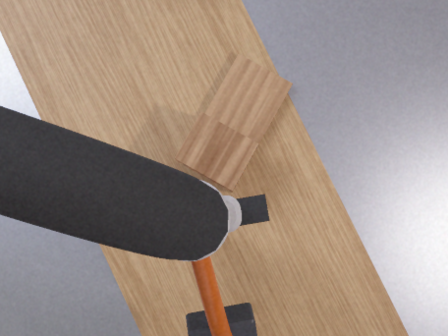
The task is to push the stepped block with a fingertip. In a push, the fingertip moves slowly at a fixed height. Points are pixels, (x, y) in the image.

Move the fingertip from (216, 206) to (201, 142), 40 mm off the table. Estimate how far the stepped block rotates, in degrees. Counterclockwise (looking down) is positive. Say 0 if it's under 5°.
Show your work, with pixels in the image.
In the image, it goes mostly up.
The center of mass is at (224, 141).
The push's line passes left of the center of mass.
Pushing up, left of the center of mass, turns it clockwise.
Answer: -14
